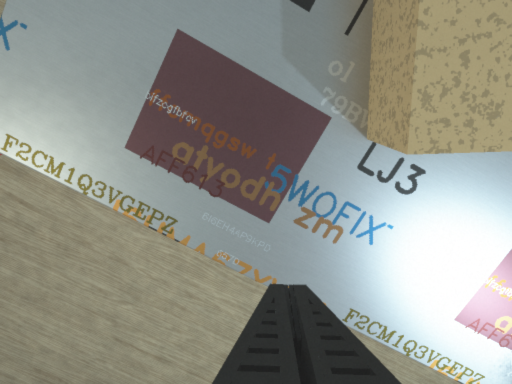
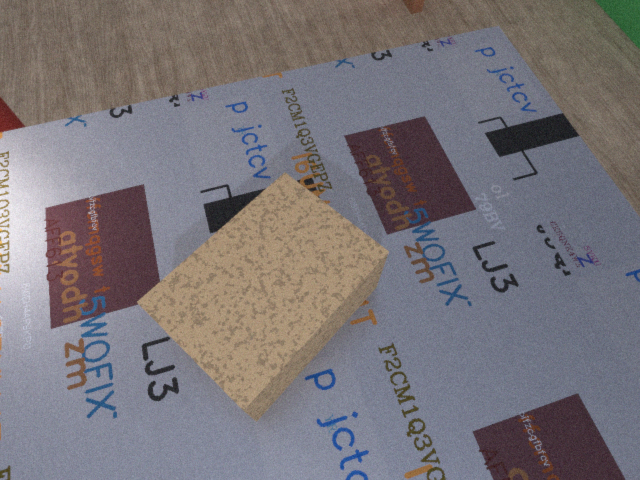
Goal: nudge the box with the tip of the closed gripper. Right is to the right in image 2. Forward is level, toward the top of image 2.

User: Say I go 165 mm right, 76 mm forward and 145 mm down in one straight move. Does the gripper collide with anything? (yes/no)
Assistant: yes
